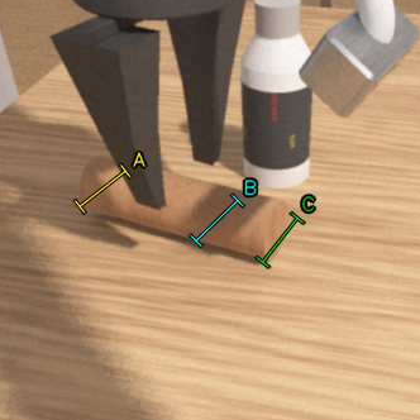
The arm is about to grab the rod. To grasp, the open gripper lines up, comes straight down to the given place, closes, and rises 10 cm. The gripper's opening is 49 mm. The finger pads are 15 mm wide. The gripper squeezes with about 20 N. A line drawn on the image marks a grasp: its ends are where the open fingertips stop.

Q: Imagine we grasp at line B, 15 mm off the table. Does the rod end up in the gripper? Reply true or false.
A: true
